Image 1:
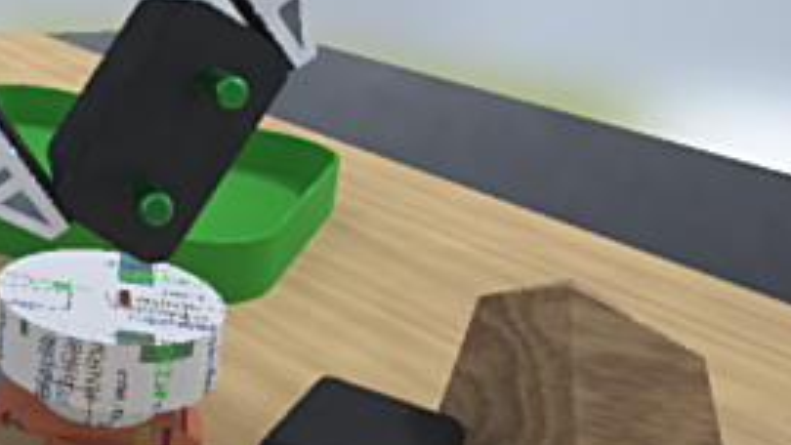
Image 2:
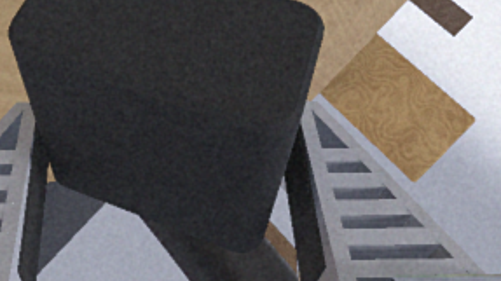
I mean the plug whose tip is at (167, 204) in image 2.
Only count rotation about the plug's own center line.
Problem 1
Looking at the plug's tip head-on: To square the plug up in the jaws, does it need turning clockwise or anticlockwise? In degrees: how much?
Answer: clockwise, 22 degrees

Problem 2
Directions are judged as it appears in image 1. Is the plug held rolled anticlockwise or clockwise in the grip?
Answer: anticlockwise

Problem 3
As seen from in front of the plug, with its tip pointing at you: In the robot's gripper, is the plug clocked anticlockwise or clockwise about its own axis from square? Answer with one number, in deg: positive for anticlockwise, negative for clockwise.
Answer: 22

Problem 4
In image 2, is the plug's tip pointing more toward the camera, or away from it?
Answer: away

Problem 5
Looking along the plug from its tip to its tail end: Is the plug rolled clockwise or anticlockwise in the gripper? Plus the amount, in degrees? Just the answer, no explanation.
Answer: anticlockwise, 22 degrees
